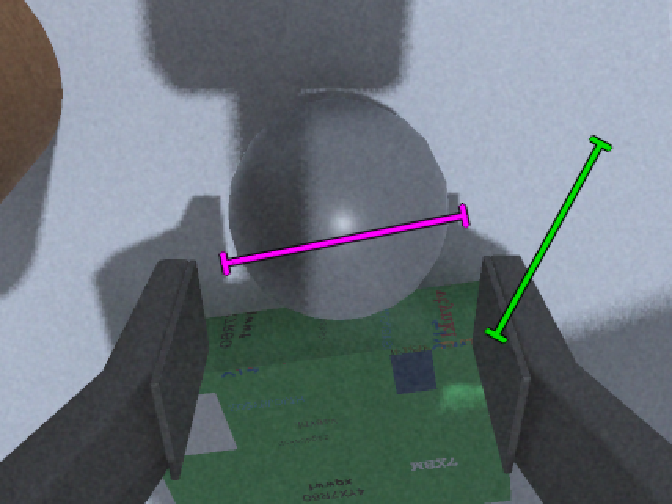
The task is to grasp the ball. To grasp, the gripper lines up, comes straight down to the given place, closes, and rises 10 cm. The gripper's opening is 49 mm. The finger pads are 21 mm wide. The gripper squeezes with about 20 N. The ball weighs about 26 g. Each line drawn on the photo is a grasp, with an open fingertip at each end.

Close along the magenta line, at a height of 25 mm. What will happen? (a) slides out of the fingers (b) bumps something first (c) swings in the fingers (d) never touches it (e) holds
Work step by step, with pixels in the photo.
Open fingertips: (224, 263) and (464, 215)
Way in: clear.
The fingers overlap it by 18 mm from their tips.
Width at the pads: 41 mm
Once gripped, the pads press on it about 10° from head-on.
Weight: about 26 g
Center of mass: (338, 207), 5 mm horizontally from the middle of where it's gripped
The pads can hold that.
Answer: e
